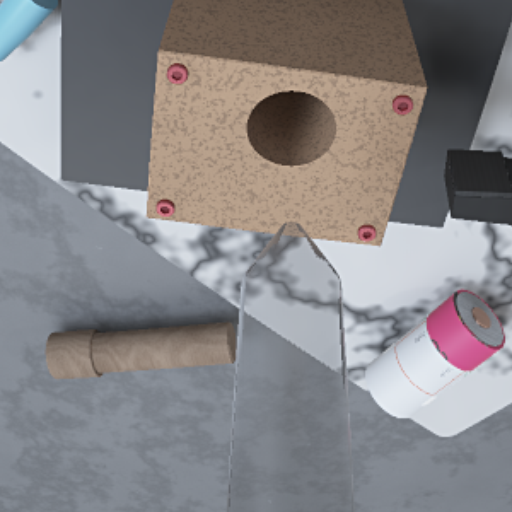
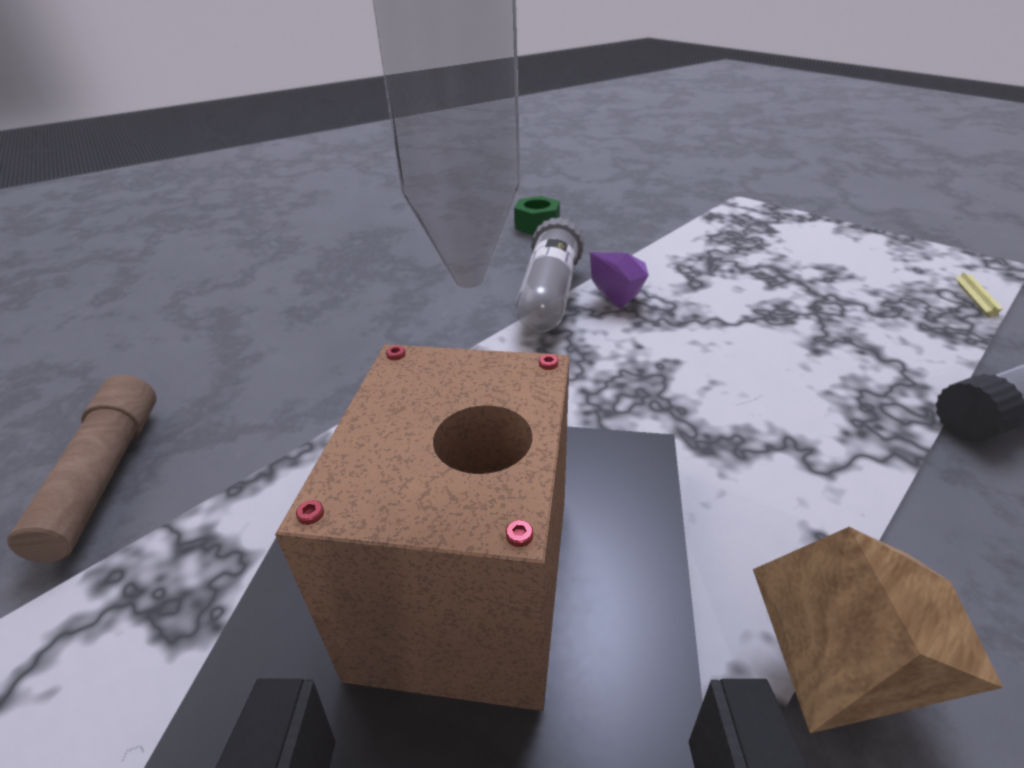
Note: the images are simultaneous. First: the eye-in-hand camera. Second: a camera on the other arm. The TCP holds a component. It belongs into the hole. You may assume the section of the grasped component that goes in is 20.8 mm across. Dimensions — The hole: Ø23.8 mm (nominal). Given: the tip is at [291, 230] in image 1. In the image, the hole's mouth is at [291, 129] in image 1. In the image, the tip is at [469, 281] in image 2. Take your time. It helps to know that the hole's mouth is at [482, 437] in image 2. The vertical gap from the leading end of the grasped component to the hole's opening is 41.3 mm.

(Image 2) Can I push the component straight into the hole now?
Yes. It's lined up and straight, so push it straight in.
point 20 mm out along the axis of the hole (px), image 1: [291, 174]
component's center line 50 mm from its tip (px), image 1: [291, 409]
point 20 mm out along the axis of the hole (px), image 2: [477, 369]
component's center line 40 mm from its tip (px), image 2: [448, 45]
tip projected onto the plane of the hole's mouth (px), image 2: [482, 437]
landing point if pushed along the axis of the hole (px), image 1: [291, 129]
